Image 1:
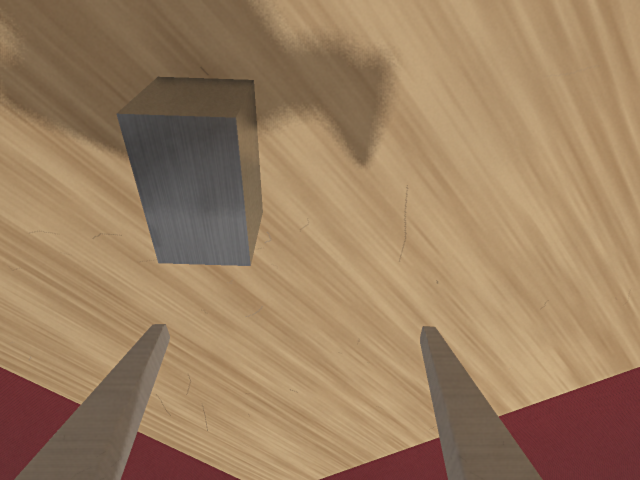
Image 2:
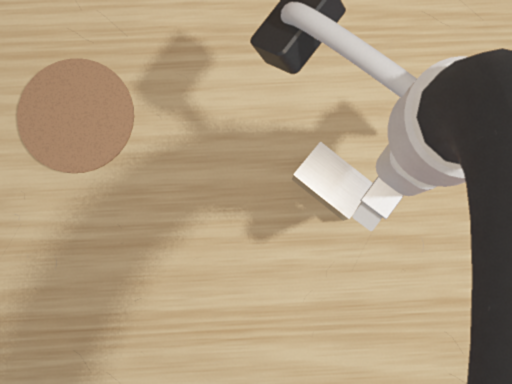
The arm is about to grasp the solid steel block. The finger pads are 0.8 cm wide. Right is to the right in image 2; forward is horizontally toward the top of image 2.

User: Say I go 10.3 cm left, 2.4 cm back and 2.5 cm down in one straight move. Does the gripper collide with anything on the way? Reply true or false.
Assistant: false
